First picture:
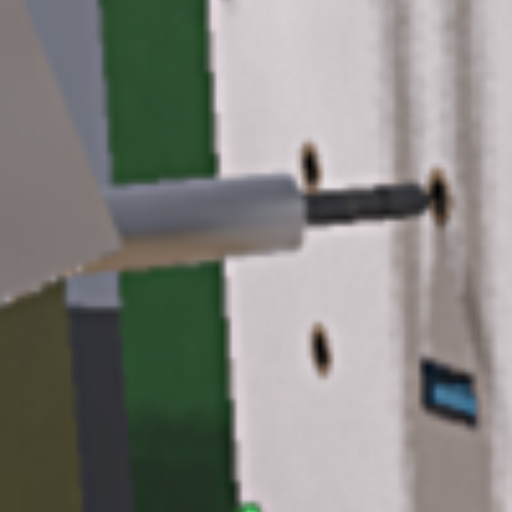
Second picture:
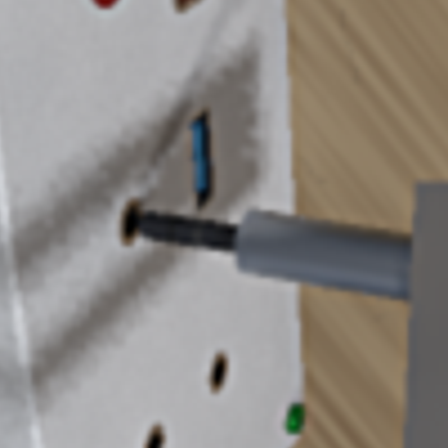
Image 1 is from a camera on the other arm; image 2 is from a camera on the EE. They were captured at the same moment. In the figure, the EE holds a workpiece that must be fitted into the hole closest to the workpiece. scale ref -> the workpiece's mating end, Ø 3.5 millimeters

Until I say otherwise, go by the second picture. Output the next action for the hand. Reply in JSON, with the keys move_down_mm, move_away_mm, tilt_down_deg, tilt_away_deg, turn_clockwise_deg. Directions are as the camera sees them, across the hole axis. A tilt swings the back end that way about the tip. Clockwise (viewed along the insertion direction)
{"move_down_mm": 0.0, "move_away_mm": -0.1, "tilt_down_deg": 0, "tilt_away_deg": 0, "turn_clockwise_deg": 0}
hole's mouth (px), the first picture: (439, 196)
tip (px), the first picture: (424, 199)
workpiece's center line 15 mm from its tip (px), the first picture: (280, 212)
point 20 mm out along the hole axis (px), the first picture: (247, 214)
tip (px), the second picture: (142, 224)
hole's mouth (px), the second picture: (130, 222)
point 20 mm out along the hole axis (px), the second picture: (282, 246)
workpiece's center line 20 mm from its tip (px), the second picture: (295, 249)
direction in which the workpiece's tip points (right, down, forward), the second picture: [-0.95, -0.15, 0.28]
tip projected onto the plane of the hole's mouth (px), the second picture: (130, 222)
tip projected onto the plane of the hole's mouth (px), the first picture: (439, 197)
